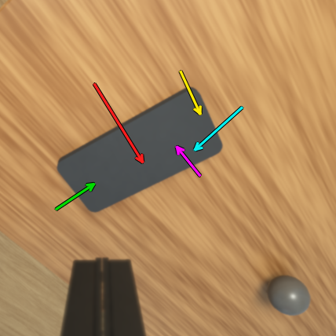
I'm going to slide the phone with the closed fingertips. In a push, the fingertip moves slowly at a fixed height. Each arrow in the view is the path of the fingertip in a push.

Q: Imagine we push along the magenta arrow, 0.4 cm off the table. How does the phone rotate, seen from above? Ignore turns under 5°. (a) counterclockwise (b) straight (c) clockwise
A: a
